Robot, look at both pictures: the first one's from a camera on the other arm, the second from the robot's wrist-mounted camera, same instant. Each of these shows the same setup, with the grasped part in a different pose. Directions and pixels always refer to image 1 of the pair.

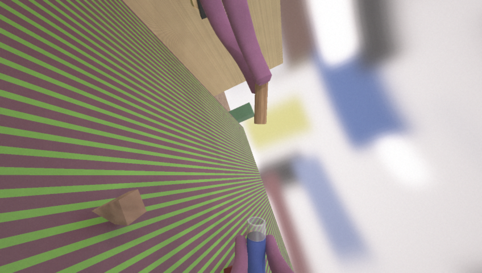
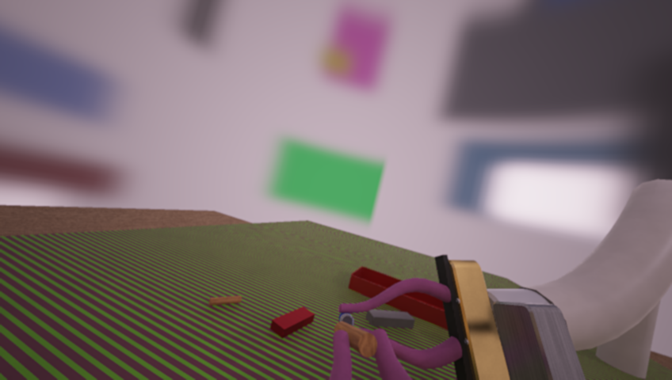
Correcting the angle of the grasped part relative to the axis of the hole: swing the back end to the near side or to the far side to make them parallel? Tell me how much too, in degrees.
Far side, 15 deg
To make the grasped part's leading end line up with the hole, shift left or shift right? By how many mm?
Left, 1.9 mm
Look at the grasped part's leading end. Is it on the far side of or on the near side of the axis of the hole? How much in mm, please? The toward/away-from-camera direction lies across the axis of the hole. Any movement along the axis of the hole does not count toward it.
Far side, 8.6 mm
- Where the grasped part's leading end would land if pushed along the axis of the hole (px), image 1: (259, 215)

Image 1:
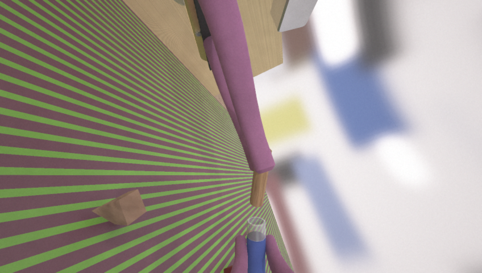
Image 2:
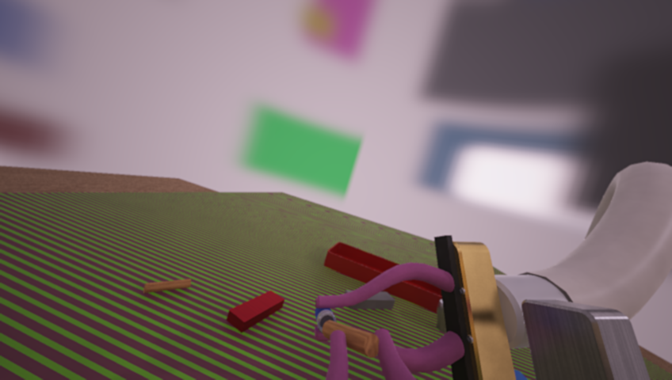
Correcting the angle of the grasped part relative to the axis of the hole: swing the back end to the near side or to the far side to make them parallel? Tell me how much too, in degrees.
Far side, 23 deg
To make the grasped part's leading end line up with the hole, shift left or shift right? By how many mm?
Right, 0.1 mm
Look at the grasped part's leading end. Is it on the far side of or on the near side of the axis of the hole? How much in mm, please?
Far side, 0.3 mm
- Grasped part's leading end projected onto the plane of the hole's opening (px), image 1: (256, 220)

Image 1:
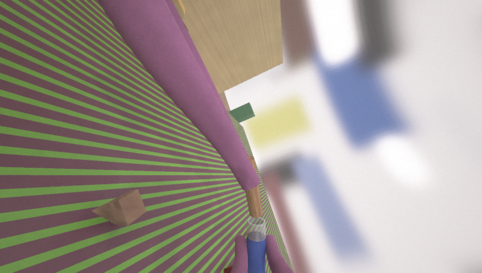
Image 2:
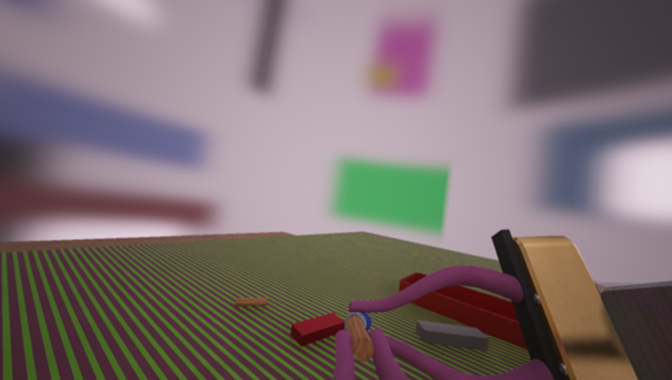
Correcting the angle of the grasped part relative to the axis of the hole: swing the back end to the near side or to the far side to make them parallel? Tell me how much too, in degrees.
Far side, 19 deg
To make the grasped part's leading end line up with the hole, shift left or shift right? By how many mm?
Right, 0.1 mm
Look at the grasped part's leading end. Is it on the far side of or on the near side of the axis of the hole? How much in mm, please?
Near side, 1.4 mm
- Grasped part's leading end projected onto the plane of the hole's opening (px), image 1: (256, 221)
